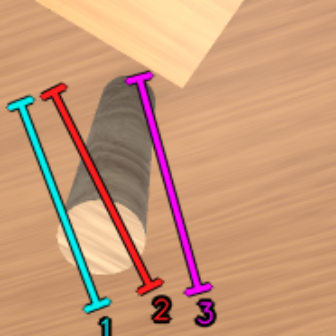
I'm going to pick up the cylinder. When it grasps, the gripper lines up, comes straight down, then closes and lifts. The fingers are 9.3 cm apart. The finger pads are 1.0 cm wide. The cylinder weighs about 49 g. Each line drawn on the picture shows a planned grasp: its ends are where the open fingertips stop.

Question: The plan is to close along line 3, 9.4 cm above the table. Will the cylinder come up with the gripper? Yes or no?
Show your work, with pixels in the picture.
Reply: Open fingertips: (139, 78) and (198, 289)
Way in: clear.
Between the pads: nothing. They close 0.4 cm to the side of it.
Answer: No
